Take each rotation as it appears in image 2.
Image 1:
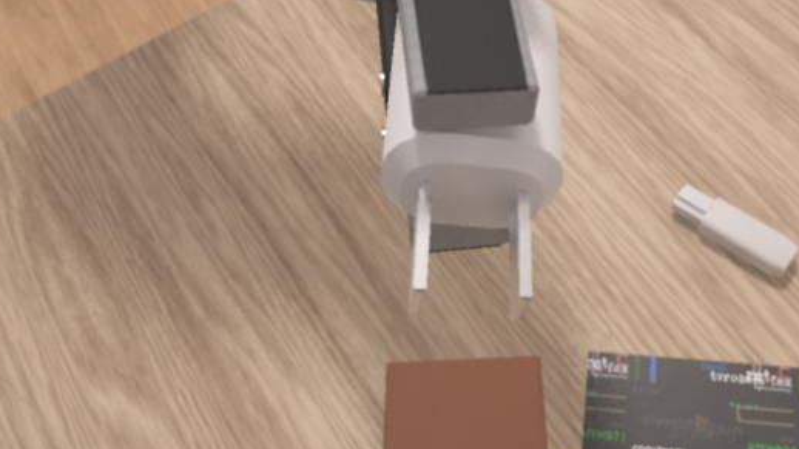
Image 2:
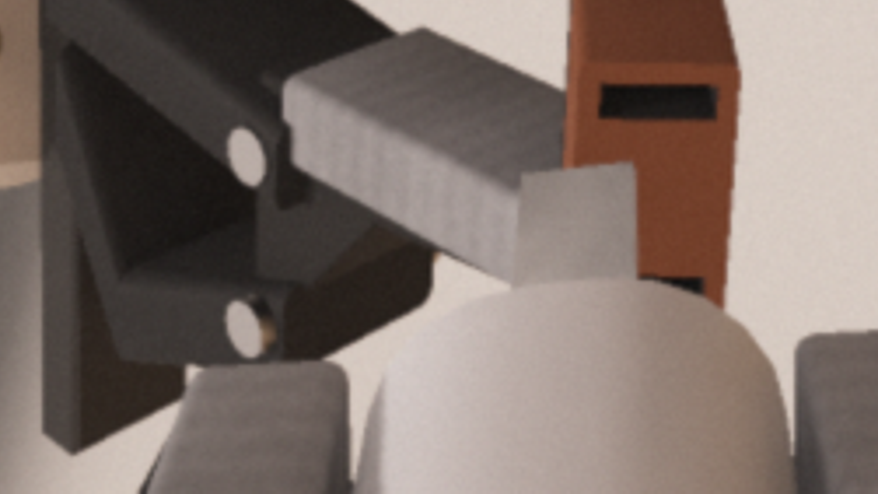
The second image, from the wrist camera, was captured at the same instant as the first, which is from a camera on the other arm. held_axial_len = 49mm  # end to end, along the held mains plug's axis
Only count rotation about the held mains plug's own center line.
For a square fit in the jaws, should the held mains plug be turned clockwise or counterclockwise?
Clockwise
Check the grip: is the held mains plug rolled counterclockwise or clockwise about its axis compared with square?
Counterclockwise
